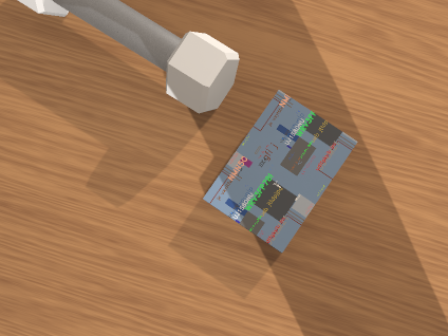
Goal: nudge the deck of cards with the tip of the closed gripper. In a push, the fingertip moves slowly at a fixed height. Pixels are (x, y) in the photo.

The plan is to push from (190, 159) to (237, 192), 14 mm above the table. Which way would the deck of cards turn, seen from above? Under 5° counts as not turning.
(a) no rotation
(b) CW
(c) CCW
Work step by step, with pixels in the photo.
In the photo, it goes mostly right.
The center of mass is at (280, 172).
The push's line passes below the center of mass.
Pushing right, below the center of mass, turns it counterclockwise.
Answer: c
